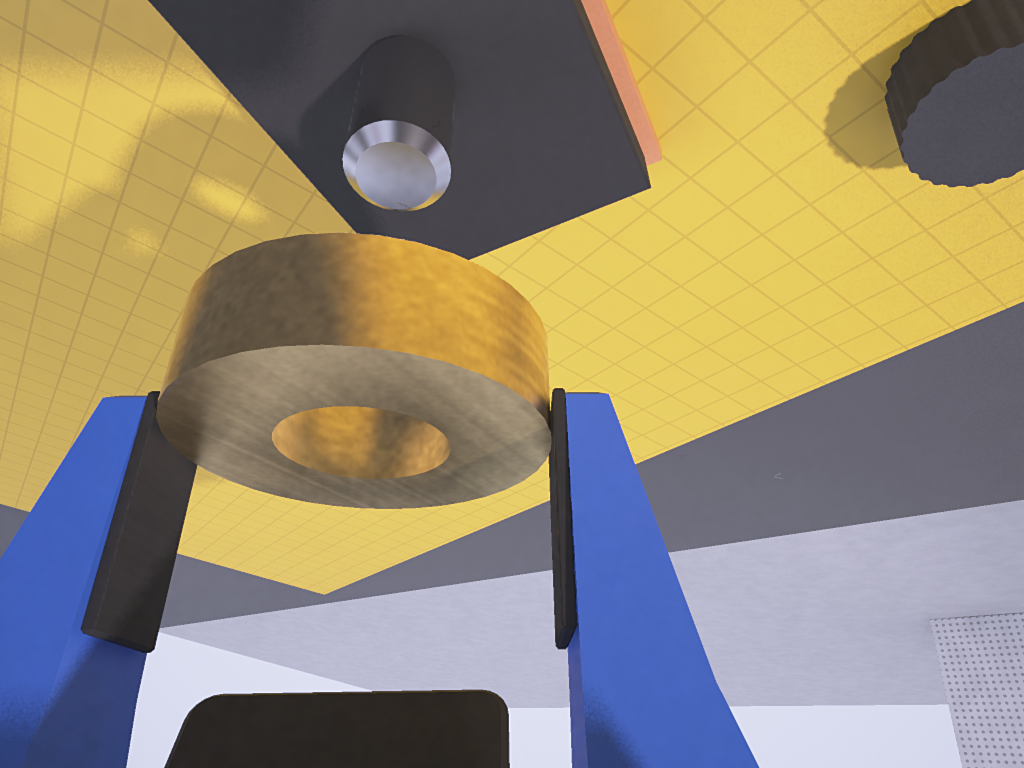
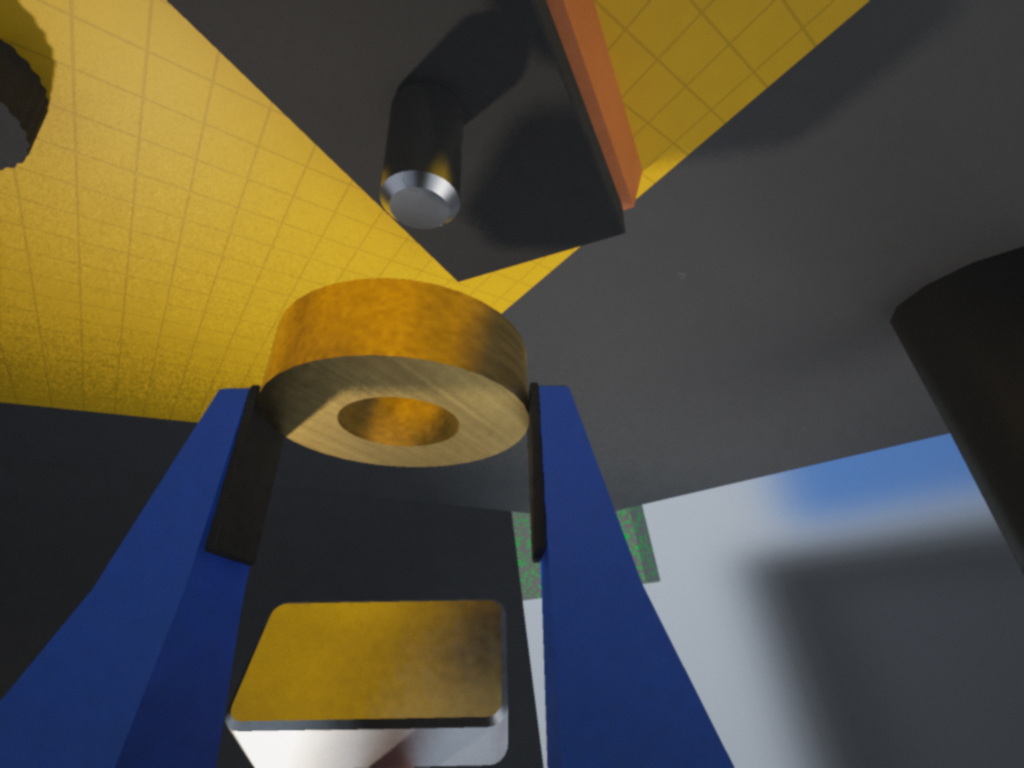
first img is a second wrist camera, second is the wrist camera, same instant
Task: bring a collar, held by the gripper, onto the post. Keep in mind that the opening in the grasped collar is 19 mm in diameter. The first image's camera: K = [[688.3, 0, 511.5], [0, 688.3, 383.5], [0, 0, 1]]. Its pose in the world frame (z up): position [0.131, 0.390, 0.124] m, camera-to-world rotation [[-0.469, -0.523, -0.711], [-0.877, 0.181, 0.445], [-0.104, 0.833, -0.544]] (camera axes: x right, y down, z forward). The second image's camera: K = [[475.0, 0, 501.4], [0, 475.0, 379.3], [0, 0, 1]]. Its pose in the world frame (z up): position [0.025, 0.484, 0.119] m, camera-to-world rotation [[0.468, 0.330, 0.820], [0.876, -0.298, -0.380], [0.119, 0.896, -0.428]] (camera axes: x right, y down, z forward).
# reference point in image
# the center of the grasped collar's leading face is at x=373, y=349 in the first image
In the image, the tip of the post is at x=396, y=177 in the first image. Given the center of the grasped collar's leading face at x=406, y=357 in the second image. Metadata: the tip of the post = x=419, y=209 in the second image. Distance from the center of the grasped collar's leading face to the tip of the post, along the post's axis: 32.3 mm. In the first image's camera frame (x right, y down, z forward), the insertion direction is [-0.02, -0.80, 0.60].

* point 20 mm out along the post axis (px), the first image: x=383, y=274
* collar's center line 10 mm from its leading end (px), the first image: x=365, y=426
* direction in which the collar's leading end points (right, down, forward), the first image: [-0.01, -0.87, 0.49]
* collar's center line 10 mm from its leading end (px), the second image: x=401, y=410
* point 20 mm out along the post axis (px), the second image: x=412, y=296
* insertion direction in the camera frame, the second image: [0.00, -0.93, 0.37]
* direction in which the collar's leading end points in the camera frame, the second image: [-0.01, -0.87, 0.49]
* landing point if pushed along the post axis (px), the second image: x=419, y=208
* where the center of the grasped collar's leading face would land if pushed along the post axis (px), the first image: x=396, y=178

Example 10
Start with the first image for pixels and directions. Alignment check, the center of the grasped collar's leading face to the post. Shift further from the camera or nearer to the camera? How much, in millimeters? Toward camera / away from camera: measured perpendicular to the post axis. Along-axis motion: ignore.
nearer, 0.2 mm

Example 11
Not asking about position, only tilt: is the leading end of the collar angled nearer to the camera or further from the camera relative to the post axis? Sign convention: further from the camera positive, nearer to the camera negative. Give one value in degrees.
-7

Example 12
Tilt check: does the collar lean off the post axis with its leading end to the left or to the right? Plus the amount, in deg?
left, 1 deg

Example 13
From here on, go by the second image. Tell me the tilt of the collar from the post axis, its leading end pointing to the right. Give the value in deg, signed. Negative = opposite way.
1

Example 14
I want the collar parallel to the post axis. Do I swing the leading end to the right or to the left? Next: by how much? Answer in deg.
left, 1 deg
